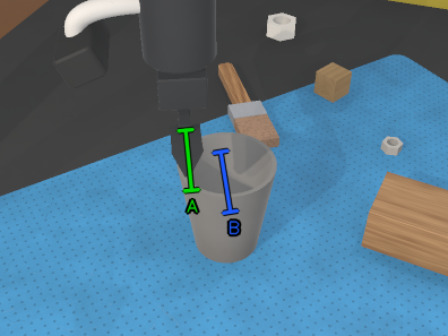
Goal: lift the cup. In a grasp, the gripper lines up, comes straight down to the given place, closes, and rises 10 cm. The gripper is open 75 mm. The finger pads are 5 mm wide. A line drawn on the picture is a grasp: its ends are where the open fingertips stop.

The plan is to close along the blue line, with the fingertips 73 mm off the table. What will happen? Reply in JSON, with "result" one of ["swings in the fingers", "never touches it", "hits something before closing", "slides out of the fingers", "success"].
{"result": "hits something before closing"}
